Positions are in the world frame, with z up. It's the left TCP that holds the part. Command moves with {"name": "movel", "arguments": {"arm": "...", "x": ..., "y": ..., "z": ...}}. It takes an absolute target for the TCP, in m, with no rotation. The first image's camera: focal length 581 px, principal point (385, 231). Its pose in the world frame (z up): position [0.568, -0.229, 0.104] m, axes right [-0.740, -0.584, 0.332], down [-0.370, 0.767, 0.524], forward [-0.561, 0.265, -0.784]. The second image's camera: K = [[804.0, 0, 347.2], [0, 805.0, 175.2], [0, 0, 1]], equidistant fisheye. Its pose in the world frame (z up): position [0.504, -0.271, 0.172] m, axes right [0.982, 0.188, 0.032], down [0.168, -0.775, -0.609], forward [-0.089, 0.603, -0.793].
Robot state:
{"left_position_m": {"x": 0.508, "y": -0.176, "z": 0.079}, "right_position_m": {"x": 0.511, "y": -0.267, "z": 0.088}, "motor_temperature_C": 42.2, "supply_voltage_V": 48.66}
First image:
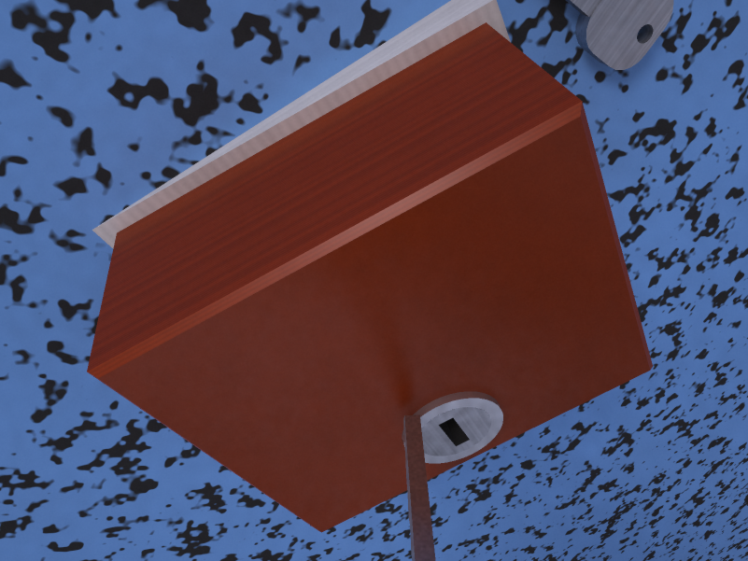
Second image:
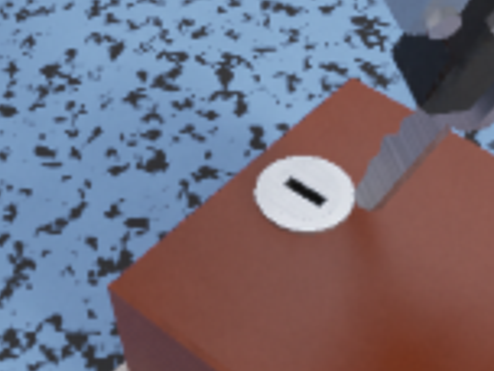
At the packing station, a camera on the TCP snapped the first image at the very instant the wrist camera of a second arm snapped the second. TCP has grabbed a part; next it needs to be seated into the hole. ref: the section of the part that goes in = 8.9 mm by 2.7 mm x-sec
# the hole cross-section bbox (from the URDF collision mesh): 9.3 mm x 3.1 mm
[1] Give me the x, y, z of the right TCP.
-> {"x": 0.511, "y": -0.267, "z": 0.088}
